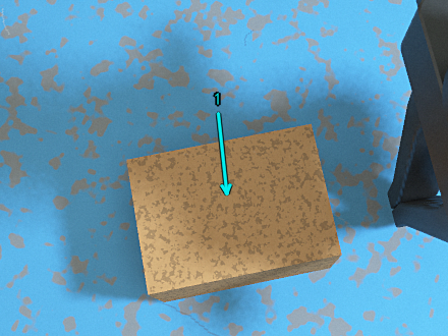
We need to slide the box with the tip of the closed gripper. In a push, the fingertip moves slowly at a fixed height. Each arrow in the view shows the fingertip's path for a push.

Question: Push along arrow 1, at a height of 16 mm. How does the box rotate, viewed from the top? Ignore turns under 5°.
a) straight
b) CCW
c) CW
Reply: a
